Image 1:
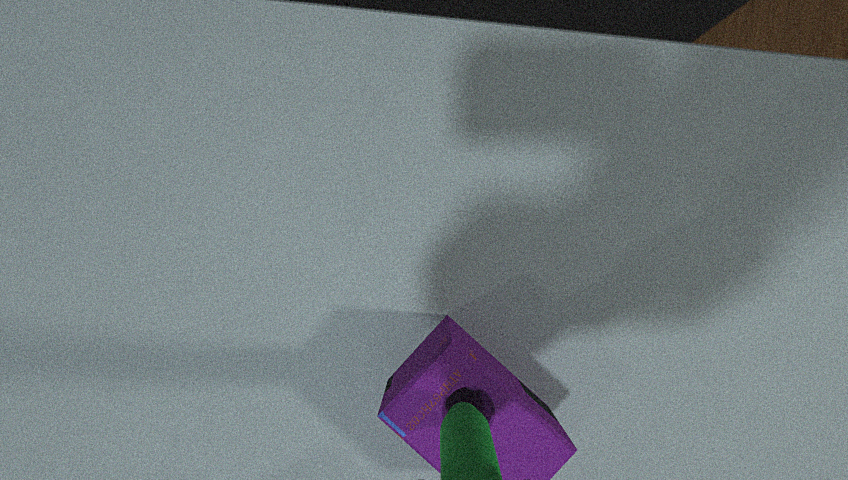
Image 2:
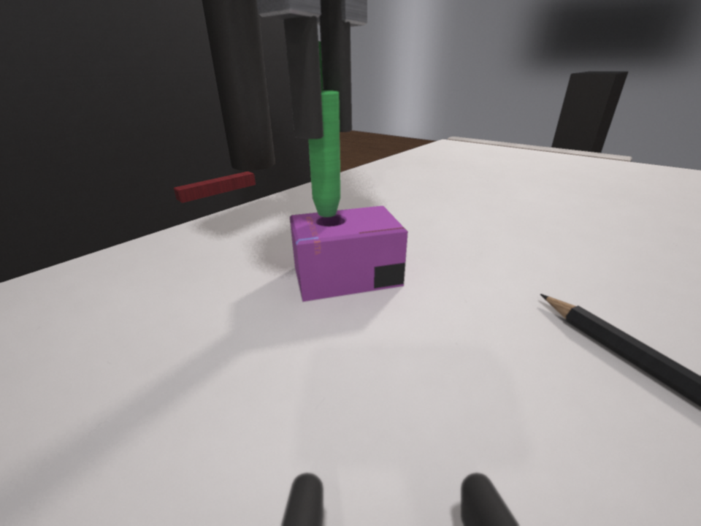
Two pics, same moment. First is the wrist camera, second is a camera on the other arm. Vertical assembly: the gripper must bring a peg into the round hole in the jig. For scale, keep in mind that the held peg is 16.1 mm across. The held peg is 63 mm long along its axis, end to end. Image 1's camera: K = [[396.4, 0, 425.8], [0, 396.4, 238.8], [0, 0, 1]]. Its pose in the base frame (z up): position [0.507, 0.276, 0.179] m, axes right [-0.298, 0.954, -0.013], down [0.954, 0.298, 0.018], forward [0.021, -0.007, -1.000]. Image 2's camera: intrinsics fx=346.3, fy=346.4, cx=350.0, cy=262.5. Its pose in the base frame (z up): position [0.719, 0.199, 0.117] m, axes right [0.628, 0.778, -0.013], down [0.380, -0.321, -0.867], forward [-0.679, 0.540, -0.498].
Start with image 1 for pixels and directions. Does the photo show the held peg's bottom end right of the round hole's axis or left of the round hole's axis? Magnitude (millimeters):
2.1 mm left

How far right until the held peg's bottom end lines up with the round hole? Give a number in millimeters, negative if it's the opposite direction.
2.1

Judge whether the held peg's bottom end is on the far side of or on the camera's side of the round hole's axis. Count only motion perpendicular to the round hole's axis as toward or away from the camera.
Camera's side

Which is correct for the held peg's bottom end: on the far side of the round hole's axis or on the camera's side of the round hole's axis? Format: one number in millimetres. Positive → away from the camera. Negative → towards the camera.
-0.8

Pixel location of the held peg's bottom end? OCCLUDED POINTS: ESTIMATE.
(463, 417)

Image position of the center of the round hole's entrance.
(468, 411)

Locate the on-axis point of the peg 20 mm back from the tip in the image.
(467, 450)

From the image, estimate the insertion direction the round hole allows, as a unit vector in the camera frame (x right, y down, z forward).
[0.01, -0.02, 1.00]

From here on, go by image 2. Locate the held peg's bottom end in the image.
(327, 213)

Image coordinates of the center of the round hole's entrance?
(330, 220)

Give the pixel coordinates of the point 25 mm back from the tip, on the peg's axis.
(325, 170)

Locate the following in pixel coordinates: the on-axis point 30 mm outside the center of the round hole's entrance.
(328, 168)

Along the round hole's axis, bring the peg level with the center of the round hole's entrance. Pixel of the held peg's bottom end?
(327, 221)

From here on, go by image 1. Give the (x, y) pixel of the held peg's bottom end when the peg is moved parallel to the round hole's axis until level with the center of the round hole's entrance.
(462, 410)

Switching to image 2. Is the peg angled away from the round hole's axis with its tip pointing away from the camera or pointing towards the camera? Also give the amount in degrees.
2 deg away

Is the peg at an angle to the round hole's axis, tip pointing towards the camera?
No
